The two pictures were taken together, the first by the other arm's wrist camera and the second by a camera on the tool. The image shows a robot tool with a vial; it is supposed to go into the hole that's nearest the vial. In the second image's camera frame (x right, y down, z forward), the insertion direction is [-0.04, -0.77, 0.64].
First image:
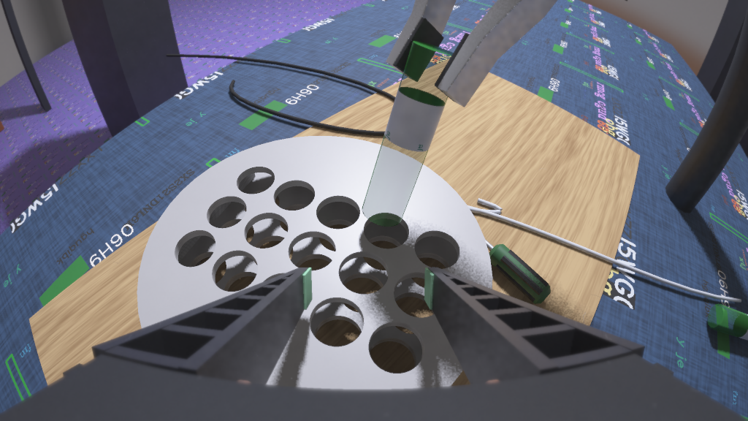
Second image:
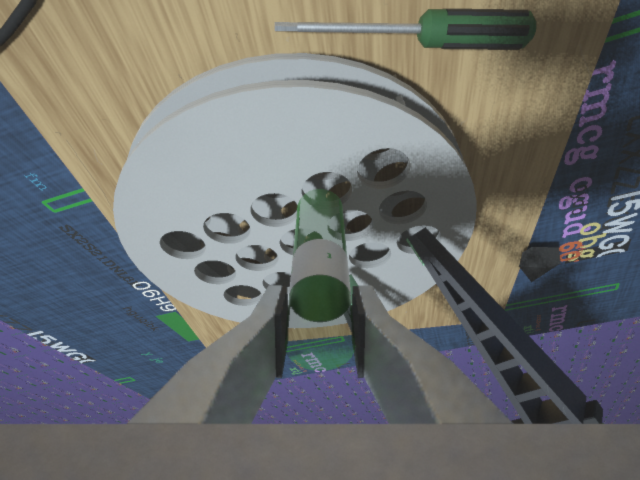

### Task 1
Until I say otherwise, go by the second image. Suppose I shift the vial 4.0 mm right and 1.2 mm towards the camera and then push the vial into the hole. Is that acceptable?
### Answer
Not yet. Swing the vial's rear end 17° away from the camera, pivoting on its leading end. Then make that move, and push it straight in.
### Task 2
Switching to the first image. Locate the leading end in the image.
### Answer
(381, 214)
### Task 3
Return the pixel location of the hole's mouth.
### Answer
(386, 229)
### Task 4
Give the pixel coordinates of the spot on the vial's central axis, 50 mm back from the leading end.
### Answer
(409, 133)
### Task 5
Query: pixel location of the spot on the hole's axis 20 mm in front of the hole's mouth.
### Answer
(389, 206)
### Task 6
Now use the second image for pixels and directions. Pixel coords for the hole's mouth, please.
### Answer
(326, 191)
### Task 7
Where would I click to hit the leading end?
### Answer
(319, 208)
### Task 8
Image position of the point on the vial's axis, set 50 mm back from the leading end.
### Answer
(319, 267)
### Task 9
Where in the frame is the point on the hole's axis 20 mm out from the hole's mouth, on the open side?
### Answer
(328, 219)
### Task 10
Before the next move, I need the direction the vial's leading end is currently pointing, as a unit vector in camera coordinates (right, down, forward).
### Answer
[0.00, -0.54, 0.84]
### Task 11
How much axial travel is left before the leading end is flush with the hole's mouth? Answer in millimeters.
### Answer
10.9 mm
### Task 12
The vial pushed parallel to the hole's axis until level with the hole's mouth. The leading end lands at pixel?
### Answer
(319, 193)
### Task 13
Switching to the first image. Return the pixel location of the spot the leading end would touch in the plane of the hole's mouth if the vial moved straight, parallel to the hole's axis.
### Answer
(380, 226)
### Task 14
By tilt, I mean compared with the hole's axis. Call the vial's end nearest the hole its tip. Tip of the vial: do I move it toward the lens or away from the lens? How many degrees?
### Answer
Away from the lens, 14°
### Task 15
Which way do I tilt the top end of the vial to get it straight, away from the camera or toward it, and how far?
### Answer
Toward the camera, 14 degrees
